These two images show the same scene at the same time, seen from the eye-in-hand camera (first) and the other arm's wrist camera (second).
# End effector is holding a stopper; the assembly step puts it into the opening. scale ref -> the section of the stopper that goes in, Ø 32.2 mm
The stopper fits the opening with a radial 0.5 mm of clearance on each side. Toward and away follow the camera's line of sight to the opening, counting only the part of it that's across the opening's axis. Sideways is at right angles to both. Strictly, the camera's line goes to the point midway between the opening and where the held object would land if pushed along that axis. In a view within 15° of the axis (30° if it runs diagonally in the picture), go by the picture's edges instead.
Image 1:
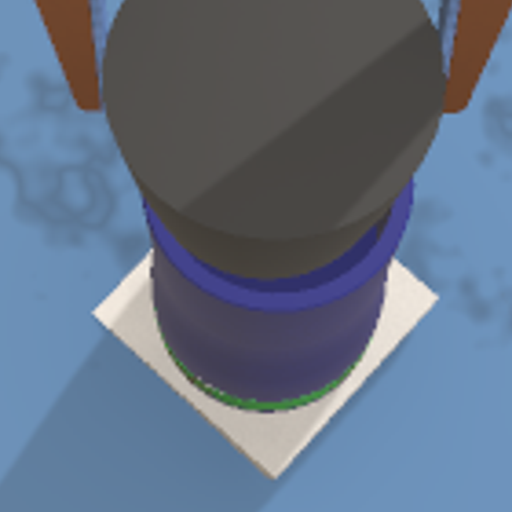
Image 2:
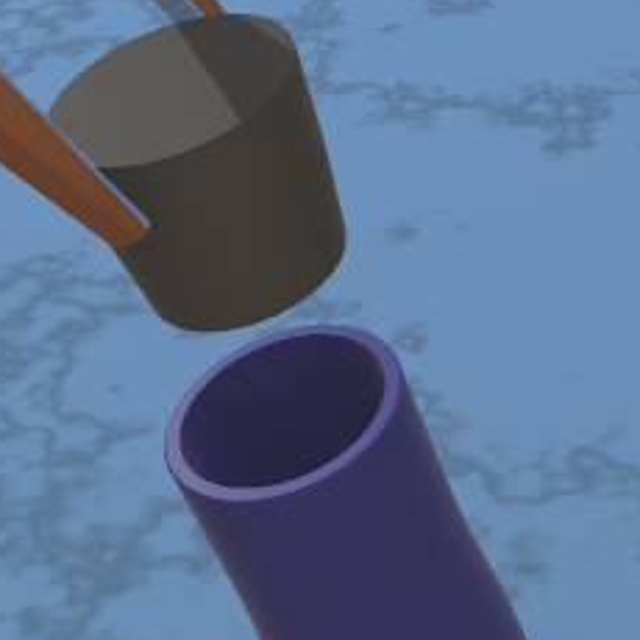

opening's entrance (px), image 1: x=277, y=178
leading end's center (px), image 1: x=266, y=161
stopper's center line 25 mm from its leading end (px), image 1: x=272, y=88
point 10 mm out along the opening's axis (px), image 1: x=279, y=156
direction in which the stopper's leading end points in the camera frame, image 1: [-0.01, 0.08, 1.00]
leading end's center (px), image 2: x=247, y=262
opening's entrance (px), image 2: x=281, y=408
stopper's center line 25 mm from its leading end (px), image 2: x=182, y=115
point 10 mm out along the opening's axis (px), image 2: x=258, y=360
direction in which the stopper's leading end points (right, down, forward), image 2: [0.26, 0.75, 0.61]
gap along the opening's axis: 30.6 mm
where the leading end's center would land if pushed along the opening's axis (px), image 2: x=319, y=418
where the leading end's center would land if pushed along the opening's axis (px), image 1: x=262, y=228

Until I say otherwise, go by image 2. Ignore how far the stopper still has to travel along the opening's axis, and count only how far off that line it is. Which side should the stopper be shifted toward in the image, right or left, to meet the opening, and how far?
Left, 4.5 mm

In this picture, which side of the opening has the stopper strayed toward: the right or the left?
It has strayed toward the right.

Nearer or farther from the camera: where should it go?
farther

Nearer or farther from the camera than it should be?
nearer

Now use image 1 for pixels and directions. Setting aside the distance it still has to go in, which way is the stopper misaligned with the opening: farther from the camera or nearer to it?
Nearer

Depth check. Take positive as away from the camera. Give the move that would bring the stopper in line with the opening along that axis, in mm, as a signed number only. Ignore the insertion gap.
+7.4
